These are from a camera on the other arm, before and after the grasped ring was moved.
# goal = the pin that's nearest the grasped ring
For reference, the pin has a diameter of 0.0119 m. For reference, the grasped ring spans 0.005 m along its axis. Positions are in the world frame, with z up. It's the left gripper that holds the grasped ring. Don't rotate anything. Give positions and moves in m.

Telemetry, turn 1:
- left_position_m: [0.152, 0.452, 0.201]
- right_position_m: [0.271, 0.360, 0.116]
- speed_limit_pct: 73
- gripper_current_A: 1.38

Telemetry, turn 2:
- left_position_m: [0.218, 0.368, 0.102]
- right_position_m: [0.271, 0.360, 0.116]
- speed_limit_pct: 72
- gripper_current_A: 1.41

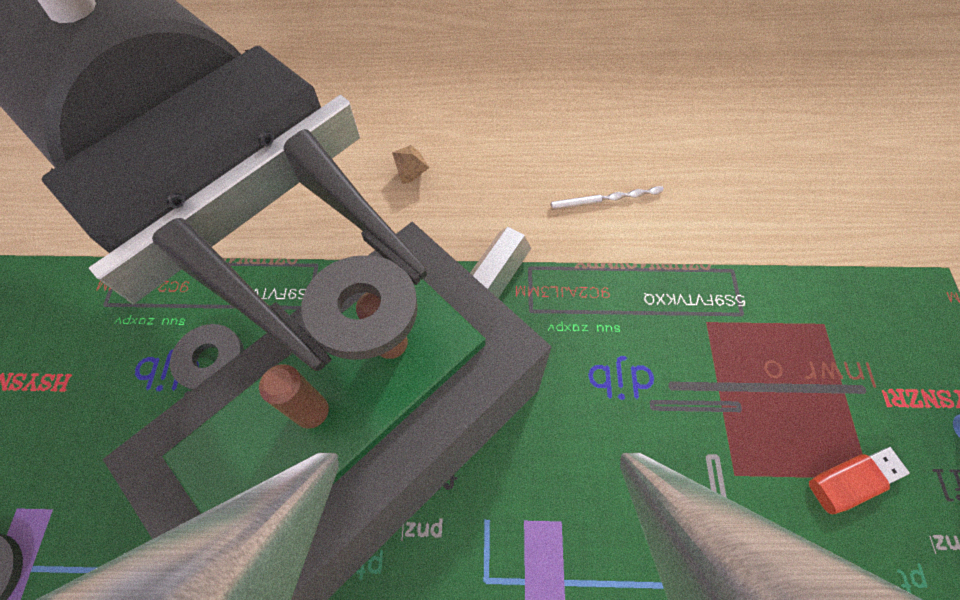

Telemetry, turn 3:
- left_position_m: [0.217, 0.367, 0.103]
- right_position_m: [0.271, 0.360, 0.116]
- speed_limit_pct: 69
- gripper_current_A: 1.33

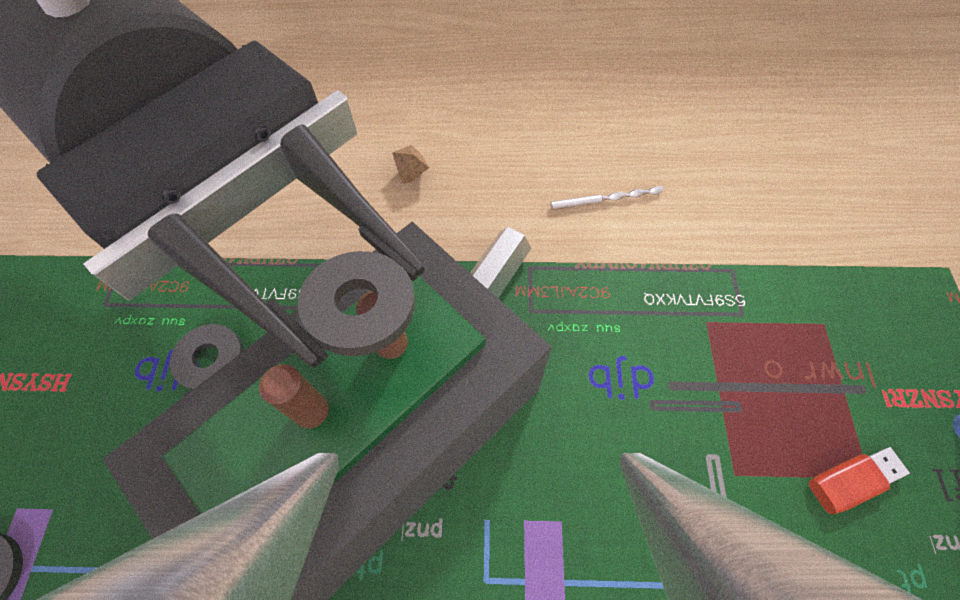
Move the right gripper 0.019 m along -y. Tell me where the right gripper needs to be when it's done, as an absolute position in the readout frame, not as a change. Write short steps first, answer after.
Now at [0.271, 0.360, 0.116]
Move by [0.000, -0.019, 0.000]
x: 0.271 + 0.000 = 0.271
y: 0.360 - 0.019 = 0.341
z: 0.116 + 0.000 = 0.116
Final answer: [0.271, 0.341, 0.116]
